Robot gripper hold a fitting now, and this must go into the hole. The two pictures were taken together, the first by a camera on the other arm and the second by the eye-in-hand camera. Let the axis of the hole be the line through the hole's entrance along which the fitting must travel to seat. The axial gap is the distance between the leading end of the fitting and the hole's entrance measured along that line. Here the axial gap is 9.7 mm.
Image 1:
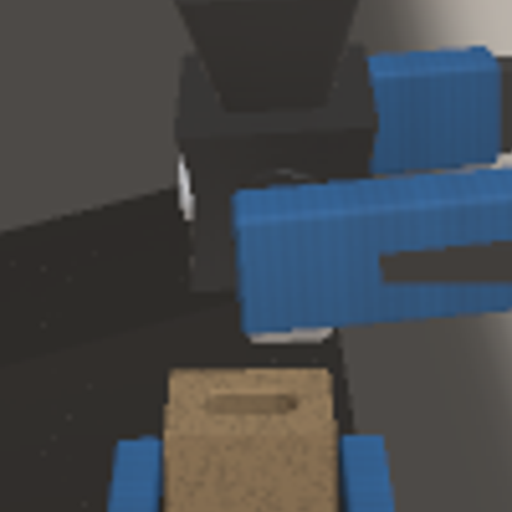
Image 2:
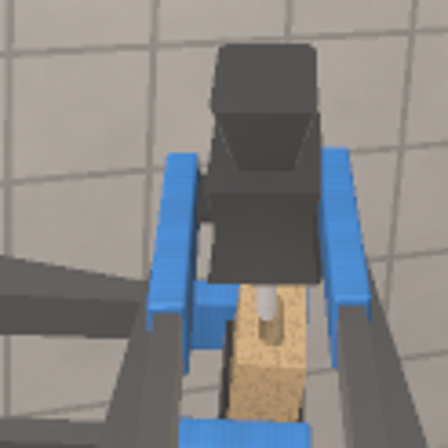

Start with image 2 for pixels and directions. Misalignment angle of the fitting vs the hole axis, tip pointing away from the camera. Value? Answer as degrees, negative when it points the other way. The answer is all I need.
-2
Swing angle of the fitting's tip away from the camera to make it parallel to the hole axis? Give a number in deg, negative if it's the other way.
+2
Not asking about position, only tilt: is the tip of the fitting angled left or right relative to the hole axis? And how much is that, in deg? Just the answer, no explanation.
right, 7 degrees
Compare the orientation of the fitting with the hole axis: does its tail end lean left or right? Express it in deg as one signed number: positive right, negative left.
-7
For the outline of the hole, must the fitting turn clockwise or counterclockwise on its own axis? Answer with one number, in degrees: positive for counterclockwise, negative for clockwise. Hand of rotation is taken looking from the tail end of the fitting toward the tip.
+1
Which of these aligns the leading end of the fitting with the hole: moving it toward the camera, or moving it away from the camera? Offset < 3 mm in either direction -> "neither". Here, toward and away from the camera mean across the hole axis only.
away
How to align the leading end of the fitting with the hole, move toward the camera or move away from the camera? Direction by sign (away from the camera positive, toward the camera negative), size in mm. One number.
+4.6
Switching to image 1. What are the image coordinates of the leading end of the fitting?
(290,332)
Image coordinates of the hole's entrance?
(250,401)
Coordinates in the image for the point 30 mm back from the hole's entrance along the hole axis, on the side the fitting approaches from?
(248,153)
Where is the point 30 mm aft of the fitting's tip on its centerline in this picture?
(275,88)
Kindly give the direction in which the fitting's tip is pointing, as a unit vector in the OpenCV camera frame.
[0.05, 0.93, 0.36]
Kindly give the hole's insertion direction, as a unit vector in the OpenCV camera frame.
[0.00, 0.97, 0.24]
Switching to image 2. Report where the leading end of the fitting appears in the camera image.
(267,297)
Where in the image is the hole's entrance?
(272,316)
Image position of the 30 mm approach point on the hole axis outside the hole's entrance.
(293,185)
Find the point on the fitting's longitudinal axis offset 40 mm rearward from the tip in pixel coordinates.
(265,96)
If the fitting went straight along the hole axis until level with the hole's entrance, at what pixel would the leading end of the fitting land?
(261,338)
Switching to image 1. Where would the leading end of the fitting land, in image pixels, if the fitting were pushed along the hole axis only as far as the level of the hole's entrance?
(290,410)
